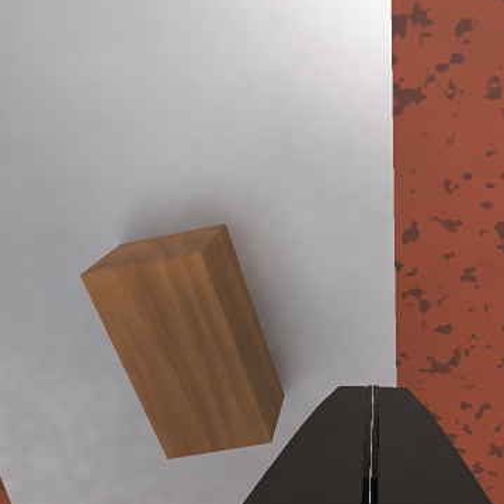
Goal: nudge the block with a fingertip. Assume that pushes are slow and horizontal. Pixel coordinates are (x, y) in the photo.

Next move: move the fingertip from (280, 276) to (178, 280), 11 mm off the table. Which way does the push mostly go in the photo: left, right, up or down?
left

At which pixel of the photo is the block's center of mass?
(196, 343)

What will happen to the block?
It slides, and turns counterclockwise by about 35° (seen from above).
